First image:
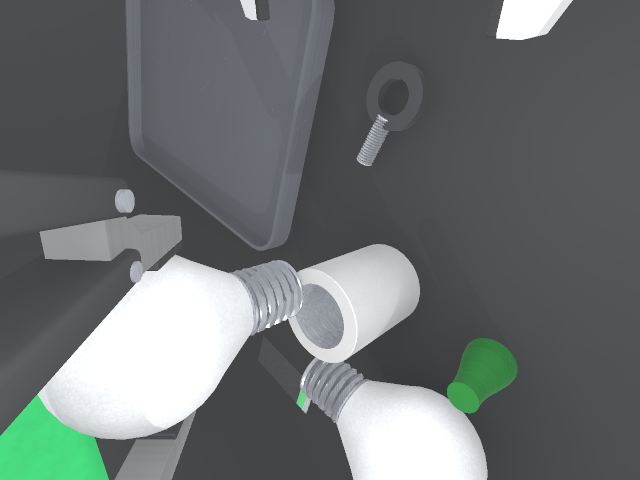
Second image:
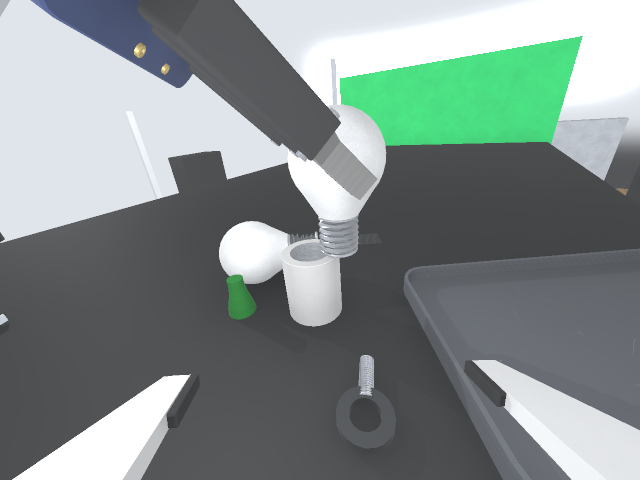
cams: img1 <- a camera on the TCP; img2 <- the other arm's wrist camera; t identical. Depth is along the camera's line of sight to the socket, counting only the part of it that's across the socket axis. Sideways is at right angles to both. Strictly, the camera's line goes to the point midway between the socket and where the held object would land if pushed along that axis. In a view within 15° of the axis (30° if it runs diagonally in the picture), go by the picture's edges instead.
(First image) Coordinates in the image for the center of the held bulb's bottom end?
(284, 288)

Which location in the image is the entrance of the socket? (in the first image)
(317, 316)

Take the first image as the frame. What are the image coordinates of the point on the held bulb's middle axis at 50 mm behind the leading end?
(170, 328)

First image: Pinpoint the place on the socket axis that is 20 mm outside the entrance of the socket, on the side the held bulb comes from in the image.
(279, 335)

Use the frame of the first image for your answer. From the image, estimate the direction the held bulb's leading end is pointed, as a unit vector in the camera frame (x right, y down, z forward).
[0.69, -0.17, 0.71]

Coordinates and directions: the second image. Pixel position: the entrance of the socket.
(309, 251)

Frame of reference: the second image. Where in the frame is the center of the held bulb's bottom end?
(339, 248)

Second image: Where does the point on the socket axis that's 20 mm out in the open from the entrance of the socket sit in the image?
(306, 224)

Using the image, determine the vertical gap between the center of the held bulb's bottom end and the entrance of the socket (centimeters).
0.07 cm

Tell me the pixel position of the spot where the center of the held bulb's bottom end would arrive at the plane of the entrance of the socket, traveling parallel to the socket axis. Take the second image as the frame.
(339, 249)

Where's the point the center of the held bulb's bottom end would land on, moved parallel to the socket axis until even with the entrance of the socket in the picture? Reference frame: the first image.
(286, 287)

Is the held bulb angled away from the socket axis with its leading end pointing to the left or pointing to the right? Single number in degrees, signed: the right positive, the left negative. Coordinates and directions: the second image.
-1

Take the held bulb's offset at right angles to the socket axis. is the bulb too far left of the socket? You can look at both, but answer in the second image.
no

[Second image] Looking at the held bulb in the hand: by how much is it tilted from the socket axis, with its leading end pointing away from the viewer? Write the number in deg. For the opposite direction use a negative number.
1

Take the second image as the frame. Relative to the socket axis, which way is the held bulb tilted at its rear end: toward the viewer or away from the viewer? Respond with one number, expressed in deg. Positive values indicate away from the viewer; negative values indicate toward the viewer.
-1

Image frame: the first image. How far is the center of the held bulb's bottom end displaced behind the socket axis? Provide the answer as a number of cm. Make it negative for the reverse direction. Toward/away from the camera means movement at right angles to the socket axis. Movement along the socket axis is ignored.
1.17

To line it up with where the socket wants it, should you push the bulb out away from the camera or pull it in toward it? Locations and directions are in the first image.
Pull in

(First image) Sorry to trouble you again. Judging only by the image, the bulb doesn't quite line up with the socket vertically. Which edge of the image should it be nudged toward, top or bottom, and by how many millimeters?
Bottom, 16.2 mm

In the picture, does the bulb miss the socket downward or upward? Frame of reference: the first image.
It misses upward in the picture.
